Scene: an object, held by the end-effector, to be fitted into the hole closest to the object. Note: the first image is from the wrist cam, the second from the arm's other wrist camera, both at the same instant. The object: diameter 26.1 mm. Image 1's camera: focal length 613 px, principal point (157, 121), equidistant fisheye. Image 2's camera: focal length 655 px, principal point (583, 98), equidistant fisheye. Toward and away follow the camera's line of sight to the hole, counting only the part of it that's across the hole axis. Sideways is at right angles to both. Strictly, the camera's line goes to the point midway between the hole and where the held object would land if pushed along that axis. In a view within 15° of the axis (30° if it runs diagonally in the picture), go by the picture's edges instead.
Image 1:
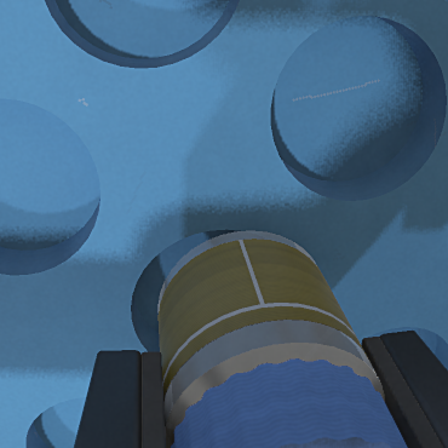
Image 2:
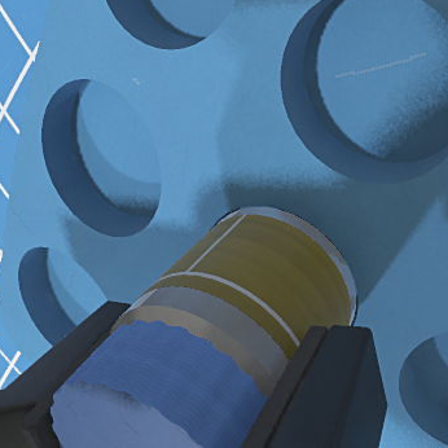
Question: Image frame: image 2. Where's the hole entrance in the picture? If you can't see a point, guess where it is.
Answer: (276, 285)
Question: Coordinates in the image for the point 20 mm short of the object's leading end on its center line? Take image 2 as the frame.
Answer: (228, 349)
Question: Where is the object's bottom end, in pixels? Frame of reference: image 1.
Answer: (241, 300)
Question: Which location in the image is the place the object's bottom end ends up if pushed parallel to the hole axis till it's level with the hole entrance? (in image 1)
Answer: (238, 291)
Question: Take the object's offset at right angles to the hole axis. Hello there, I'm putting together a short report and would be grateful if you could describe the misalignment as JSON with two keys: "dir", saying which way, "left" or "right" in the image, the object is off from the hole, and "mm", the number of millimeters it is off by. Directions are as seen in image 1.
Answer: {"dir": "right", "mm": 4}
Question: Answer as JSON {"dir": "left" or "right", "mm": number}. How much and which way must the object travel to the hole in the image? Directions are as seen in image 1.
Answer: {"dir": "left", "mm": 4}
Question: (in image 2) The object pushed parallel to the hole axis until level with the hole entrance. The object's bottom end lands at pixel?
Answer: (288, 268)
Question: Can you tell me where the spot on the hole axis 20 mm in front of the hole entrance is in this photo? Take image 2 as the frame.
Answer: (225, 354)
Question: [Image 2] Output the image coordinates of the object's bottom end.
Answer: (282, 277)
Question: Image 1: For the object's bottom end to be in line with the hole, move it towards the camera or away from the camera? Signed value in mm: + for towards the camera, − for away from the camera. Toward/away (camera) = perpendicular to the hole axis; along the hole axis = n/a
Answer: -2
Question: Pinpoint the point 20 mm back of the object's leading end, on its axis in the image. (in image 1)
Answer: (262, 378)
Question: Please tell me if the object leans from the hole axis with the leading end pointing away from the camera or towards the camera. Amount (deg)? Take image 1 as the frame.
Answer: 0°
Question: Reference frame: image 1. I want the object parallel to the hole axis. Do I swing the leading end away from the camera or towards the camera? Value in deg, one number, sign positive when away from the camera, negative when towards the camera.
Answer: 0
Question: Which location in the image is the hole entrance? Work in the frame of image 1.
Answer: (219, 309)
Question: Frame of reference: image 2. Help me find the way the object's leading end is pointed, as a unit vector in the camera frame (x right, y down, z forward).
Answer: [-0.02, -0.25, 0.97]
